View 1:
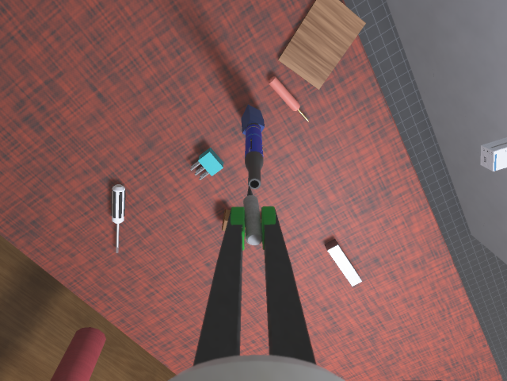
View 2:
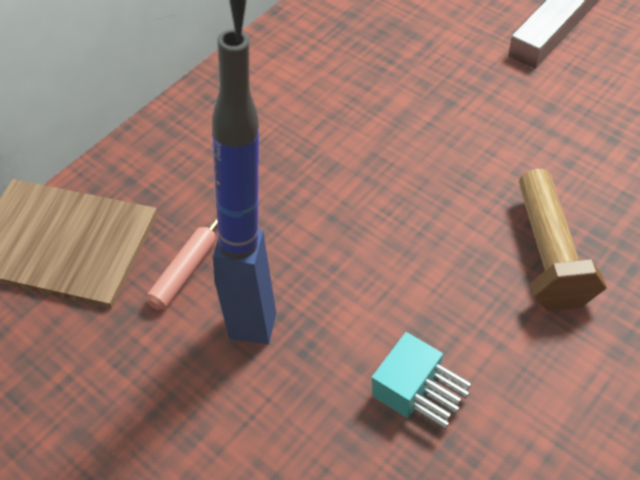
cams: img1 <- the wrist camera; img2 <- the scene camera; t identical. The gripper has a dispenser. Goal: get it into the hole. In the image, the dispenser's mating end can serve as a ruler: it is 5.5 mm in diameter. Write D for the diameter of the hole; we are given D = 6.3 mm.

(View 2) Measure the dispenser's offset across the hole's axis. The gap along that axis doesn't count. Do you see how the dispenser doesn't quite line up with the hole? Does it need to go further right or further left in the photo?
It needs to go further left.
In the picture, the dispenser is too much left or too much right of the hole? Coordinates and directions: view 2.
Too much right
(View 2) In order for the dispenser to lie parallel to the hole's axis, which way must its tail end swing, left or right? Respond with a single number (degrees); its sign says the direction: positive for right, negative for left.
0
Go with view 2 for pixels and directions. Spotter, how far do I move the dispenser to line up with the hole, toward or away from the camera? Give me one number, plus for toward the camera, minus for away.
-3 mm
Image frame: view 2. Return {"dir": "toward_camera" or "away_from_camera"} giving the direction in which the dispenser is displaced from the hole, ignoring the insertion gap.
{"dir": "toward_camera"}
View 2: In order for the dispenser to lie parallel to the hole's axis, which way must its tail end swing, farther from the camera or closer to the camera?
Closer
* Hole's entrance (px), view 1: [254, 184]
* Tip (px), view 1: [249, 186]
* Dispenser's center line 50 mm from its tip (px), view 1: [254, 234]
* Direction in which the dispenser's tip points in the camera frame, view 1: [-0.07, -0.54, 0.84]
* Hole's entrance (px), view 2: [233, 39]
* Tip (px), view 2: [238, 41]
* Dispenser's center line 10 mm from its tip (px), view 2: [238, 11]
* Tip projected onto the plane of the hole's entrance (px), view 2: [238, 47]
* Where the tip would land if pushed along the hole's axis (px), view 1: [249, 185]
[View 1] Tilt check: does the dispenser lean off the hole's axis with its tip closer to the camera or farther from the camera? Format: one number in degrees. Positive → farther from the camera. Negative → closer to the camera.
-1
